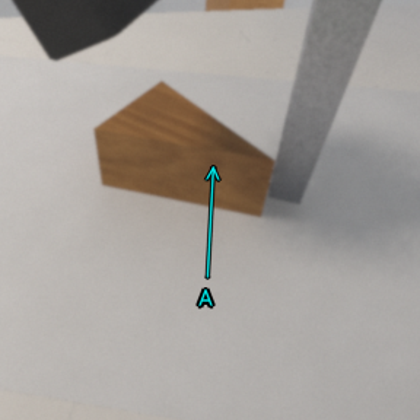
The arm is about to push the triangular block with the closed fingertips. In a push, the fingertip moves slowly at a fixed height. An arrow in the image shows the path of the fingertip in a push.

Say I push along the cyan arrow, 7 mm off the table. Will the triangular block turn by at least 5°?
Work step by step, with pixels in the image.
The push goes from (207, 277) to (213, 167).
In the image, it goes mostly up.
The center of mass is at (172, 148). Projected to the push's height, it's at (172, 164).
The push's line passes right of the center of mass.
Pushing up, right of the center of mass, turns it counterclockwise.
Answer: Yes.
